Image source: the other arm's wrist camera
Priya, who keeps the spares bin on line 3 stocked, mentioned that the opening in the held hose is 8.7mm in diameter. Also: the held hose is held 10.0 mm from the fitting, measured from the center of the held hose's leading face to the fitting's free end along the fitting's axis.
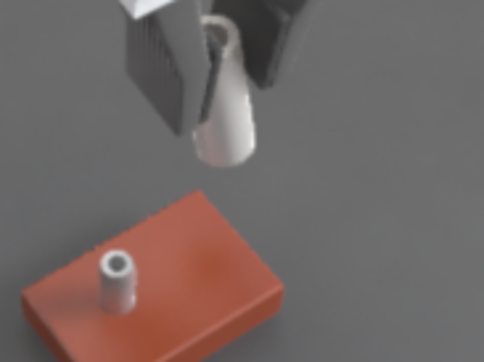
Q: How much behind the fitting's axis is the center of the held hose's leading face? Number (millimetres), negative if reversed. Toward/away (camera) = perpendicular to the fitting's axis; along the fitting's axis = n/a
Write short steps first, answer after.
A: Leading end at [224, 144], fitting at [117, 263]
Gap along the axis ≈ 10.0 mm
Pushed straight on, it lands at [221, 171]
Its miss has a component of 99.4 px away from the viewer
Scale that way ≈ 3.85 px/mm
Offset = 99.4 / 3.85 = 25.8 mm
Final answer: 25.8

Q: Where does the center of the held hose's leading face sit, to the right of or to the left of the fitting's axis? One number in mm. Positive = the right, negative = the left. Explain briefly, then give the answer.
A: Leading end at [224, 144], fitting at [117, 263]
Gap along the axis ≈ 10.0 mm
Pushed straight on, it lands at [221, 171]
Its miss has a component of 97.4 px to the right
Scale that way ≈ 4.65 px/mm
Offset = 97.4 / 4.65 = 20.9 mm
Final answer: 20.9

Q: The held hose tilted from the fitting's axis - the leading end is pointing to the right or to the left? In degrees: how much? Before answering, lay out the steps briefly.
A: Leading end at [224, 144]
10 mm back along its center line: [219, 114]
If it were straight, that would be at [228, 116]
The difference has a component of 8.6 px to the left
At about 4.81 px/mm, that's 8.6 / 4.81 = 1.8 mm
Its back end leans asin(1.8 / 10) = 10° that way, so its leading end points to the right
Final answer: right, 10 deg

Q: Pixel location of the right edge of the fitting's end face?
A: [132, 264]

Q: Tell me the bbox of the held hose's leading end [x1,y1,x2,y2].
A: [195, 122, 254, 167]

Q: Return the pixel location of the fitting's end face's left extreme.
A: [101, 262]

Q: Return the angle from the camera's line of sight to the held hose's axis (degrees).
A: 39 deg

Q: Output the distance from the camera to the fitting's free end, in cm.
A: 29.7 cm
